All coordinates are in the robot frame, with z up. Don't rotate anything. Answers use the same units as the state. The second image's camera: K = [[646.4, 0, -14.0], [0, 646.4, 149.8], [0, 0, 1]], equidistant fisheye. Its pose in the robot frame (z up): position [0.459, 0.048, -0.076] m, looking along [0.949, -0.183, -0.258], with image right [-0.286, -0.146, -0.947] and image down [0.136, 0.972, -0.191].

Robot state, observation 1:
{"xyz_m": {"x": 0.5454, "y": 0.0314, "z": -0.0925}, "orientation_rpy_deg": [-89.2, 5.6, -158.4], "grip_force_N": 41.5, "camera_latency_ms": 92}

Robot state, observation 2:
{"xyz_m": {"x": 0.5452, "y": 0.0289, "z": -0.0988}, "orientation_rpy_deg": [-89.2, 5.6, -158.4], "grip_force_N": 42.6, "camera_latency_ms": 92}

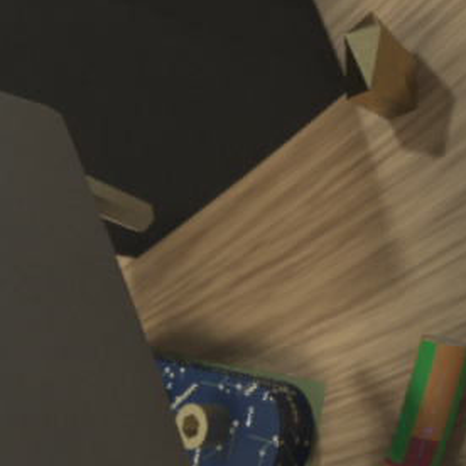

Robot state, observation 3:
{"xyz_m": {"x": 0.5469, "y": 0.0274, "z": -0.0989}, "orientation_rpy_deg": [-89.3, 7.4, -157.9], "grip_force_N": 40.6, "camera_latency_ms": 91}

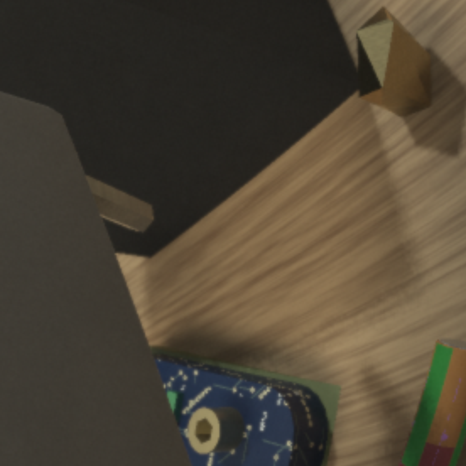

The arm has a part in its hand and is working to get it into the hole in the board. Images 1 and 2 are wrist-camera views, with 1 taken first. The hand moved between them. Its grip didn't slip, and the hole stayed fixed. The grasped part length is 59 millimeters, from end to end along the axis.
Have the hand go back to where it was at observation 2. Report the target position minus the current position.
{"x": -0.0017, "y": 0.0015, "z": 0.0001}
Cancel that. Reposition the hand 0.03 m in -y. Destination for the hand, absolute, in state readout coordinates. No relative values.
{"x": 0.5469, "y": -0.0026, "z": -0.0989}
